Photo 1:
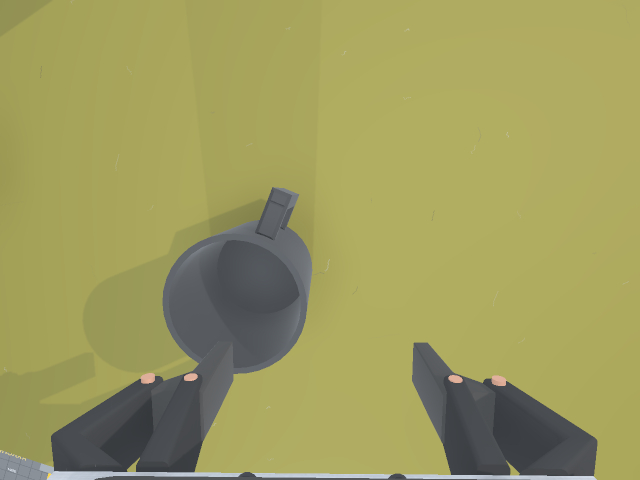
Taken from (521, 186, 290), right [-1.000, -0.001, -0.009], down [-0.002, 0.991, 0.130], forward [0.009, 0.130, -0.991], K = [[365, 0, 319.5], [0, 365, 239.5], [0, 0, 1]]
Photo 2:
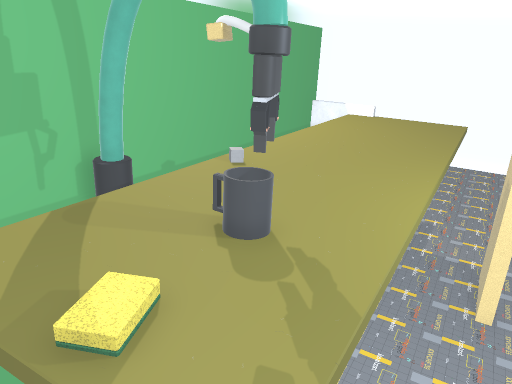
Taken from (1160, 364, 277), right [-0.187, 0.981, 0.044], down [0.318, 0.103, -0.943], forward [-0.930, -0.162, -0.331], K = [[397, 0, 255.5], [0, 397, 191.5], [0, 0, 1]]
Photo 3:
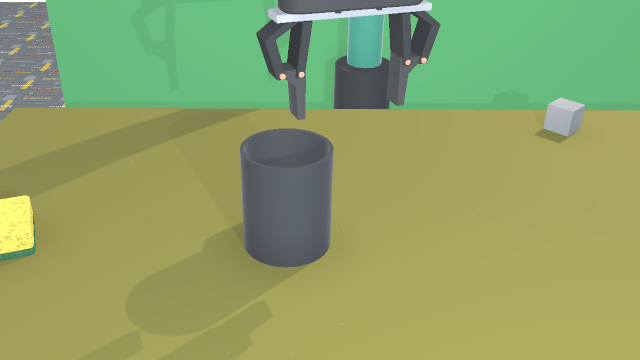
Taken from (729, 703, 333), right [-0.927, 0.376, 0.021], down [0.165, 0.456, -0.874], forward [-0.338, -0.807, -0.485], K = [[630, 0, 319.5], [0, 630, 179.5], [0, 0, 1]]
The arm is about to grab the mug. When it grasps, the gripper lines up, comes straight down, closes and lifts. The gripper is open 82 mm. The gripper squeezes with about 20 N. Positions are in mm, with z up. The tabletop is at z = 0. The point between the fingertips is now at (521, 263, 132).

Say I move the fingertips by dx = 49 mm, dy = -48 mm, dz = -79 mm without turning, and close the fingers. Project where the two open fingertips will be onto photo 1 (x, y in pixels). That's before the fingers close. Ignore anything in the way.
(185, 235) and (310, 235)

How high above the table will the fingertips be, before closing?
53 mm

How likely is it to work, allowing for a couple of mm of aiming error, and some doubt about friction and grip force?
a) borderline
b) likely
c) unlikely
b

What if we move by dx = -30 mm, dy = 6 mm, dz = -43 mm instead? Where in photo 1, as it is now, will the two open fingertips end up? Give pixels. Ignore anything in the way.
(303, 337) and (446, 338)

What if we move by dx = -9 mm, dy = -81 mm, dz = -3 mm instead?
(249, 183) and (437, 183)

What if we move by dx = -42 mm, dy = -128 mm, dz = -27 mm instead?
(324, 84) and (495, 84)

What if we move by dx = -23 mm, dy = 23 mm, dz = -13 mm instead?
(286, 392) and (450, 393)

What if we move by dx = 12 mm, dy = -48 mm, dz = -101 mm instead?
(248, 233) and (363, 233)

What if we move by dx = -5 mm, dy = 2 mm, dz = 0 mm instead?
(243, 364) and (423, 365)

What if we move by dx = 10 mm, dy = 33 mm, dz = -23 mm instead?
(226, 399) and (380, 401)
